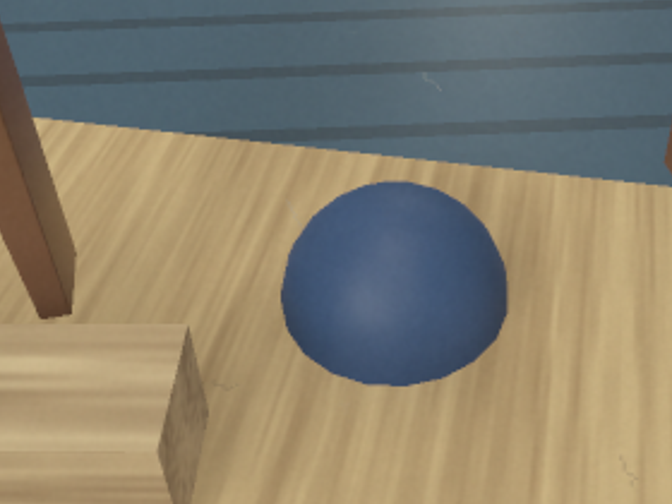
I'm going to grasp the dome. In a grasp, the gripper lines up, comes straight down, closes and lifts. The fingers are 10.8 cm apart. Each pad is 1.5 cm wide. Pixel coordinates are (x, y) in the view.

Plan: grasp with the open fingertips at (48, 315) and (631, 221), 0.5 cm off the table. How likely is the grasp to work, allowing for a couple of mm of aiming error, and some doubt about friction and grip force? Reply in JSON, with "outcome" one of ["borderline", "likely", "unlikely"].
{"outcome": "likely"}
